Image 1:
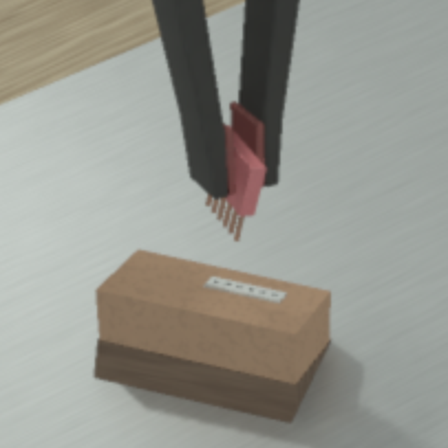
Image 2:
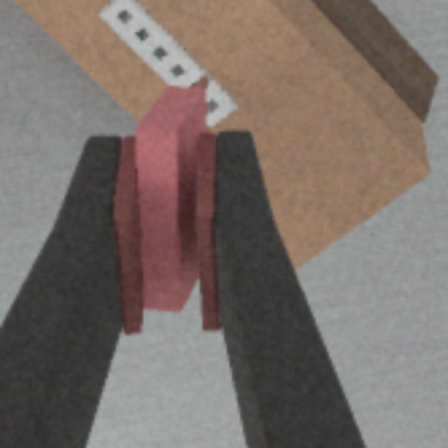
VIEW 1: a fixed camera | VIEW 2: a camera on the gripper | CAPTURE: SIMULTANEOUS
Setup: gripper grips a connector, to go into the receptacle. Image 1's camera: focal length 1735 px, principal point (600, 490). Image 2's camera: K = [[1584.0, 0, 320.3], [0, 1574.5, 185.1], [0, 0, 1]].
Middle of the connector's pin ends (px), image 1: (221, 222)
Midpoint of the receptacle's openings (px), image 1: (245, 287)
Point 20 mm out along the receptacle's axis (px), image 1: (244, 223)
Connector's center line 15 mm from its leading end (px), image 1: (233, 174)
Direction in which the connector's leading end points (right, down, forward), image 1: [-0.32, 0.77, 0.56]
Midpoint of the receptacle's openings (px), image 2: (169, 62)
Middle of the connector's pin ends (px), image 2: (206, 147)
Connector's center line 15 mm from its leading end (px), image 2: (177, 192)
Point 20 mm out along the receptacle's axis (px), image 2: (159, 132)
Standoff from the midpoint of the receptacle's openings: 20.8 mm
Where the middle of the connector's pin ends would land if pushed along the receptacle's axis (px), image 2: (211, 74)
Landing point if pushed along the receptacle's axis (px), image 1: (223, 289)
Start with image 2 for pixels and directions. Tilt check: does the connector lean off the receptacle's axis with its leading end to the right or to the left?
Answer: Right
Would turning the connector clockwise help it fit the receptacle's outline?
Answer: No.
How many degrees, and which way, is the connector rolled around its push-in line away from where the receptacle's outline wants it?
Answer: 40° clockwise.
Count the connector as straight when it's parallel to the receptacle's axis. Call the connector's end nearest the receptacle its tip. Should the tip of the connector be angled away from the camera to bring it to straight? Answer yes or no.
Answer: no
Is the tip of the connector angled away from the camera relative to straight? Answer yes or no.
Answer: yes
